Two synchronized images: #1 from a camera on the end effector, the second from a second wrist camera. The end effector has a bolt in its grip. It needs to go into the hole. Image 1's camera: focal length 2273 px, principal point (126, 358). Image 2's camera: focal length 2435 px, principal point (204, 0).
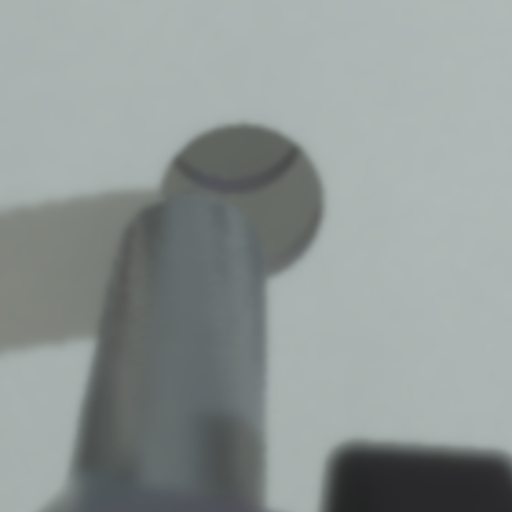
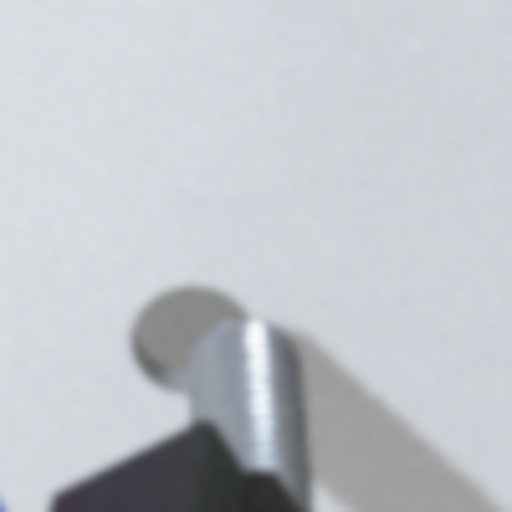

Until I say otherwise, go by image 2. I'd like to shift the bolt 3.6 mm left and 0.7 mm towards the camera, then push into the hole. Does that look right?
Yes. It's already straight, so go ahead.
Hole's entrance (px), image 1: (241, 204)
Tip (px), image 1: (190, 262)
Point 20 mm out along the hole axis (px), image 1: (252, 334)
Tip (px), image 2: (245, 365)
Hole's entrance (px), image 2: (193, 341)
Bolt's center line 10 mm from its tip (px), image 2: (248, 447)
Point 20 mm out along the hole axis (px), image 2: (187, 502)
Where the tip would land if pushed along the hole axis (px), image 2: (245, 350)
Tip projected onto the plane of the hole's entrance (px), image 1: (190, 250)
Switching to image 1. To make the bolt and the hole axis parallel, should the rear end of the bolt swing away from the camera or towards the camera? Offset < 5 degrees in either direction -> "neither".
neither
